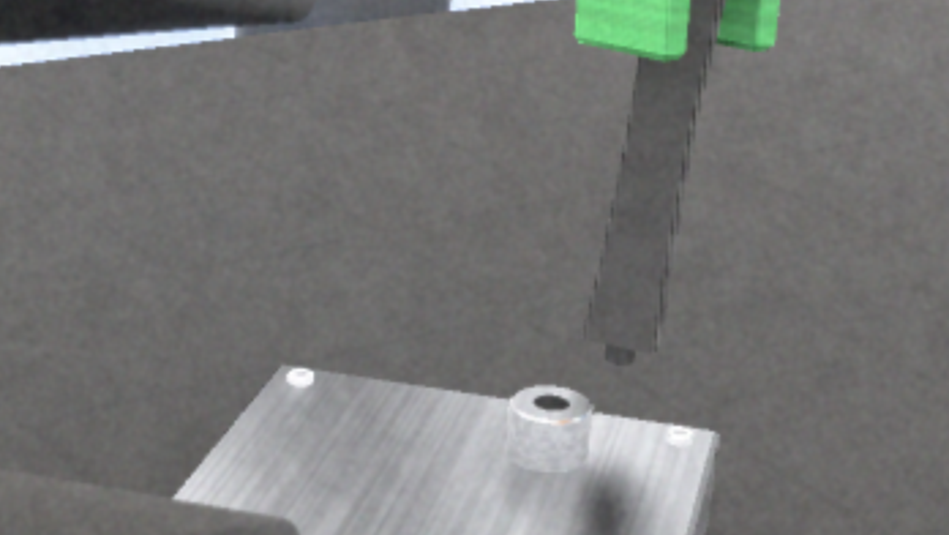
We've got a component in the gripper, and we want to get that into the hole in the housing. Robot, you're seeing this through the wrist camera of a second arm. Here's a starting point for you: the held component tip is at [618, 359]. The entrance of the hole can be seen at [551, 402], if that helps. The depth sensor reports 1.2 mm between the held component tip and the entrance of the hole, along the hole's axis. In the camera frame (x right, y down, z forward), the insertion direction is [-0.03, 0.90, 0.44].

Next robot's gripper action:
Tilt the component's top 4 degrees left, pivoting on its lower end. Move the component 9.1 mm left and 14.9 mm to the near side. Then guide it straight in.
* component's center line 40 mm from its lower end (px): [667, 103]
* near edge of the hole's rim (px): [550, 410]
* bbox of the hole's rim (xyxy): [532, 394, 569, 411]
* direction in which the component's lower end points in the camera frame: [-0.10, 0.88, 0.46]
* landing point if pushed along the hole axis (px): [617, 366]
